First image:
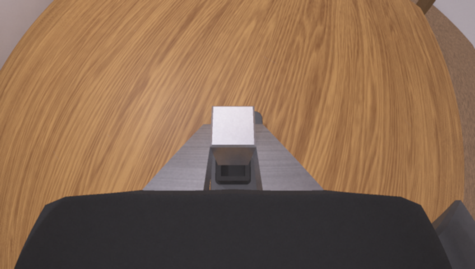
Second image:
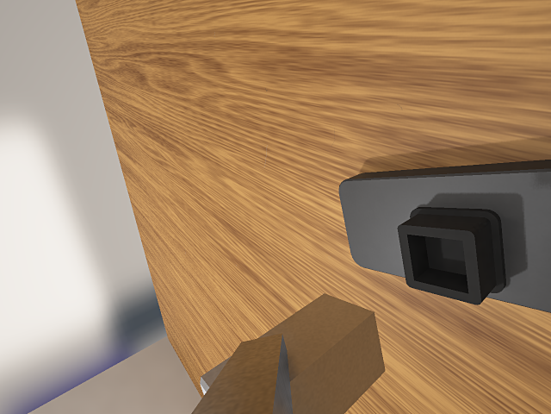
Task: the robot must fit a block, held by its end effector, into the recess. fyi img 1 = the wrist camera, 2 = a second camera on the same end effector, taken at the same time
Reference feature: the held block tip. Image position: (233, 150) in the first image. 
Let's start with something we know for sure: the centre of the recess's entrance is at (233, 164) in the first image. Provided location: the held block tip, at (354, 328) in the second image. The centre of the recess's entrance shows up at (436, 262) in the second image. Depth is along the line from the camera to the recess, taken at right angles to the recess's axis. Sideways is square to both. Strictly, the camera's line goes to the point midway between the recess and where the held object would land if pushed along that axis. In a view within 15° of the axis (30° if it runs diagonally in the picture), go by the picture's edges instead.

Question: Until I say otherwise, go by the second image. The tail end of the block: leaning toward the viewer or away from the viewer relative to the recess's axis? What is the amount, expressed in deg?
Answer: 0 degrees
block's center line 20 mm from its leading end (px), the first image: (233, 139)
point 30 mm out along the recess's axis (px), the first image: (233, 155)
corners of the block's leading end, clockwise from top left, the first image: (220, 137), (246, 137), (246, 163), (219, 163)
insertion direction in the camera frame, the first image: [0.00, 0.31, 0.95]
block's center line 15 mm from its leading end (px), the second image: (312, 363)
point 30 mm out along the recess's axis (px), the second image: (381, 308)
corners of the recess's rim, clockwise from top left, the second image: (406, 234), (462, 240), (468, 293), (414, 280)
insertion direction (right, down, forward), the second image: [0.78, -0.31, 0.54]
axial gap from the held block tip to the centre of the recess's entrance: 40.5 mm
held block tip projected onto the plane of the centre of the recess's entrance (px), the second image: (434, 262)
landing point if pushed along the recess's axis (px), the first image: (233, 163)
